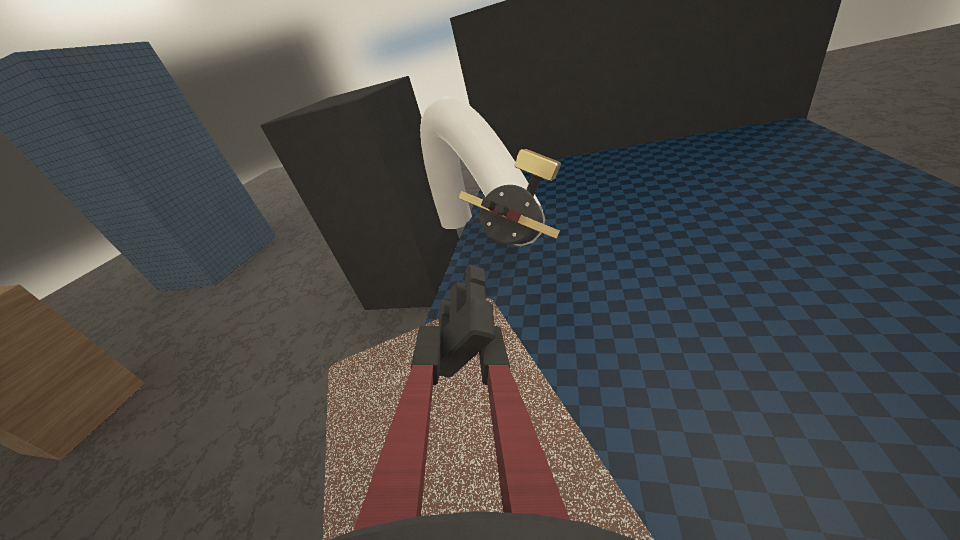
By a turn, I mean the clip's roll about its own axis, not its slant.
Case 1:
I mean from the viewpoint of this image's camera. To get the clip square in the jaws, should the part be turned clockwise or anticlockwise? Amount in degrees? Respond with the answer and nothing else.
anticlockwise, 25.0°
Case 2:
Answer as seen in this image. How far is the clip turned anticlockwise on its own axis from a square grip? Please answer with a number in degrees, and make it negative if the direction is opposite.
-25.0
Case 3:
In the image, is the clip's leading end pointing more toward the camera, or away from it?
away
